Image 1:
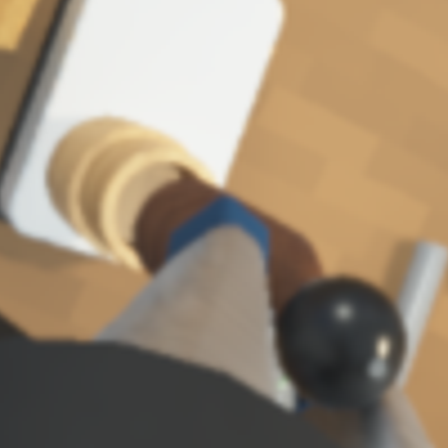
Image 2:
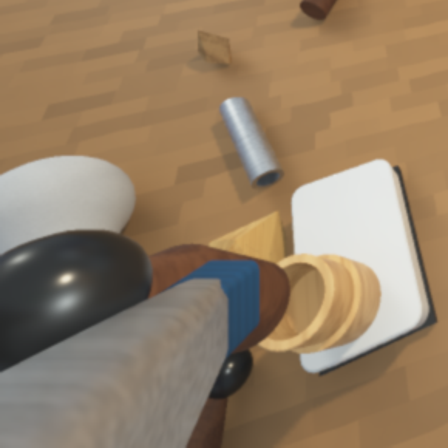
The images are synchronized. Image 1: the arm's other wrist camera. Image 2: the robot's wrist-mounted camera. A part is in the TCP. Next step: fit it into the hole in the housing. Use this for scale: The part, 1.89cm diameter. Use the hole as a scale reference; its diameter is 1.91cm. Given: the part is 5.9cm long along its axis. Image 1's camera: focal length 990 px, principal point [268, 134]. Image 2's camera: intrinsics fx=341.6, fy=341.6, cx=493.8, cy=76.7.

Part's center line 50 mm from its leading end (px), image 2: [63, 303]
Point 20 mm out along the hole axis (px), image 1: [198, 233]
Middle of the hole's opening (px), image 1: [163, 211]
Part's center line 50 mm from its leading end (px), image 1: [337, 339]
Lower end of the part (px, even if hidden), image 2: [249, 303]

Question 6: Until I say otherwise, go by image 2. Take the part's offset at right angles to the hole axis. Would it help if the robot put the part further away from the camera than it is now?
No
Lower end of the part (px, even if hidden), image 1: [182, 229]

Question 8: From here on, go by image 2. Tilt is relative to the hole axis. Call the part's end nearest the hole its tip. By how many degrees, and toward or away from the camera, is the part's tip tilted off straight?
7 degrees, away from the camera.

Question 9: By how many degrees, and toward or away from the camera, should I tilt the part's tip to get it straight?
7 degrees, toward the camera.
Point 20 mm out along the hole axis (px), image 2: [250, 297]
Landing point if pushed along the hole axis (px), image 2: [284, 304]
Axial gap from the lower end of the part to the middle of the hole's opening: 17.1 mm
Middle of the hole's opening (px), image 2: [290, 299]
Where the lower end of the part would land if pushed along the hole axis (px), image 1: [154, 211]

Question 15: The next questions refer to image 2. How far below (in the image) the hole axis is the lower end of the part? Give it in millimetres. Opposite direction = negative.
1.2

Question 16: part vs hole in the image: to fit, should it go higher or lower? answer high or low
high

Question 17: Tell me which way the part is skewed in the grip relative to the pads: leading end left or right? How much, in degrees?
Left, 7°

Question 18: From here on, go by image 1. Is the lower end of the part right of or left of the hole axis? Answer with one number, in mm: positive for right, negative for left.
-1.9

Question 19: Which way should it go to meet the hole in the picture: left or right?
Right
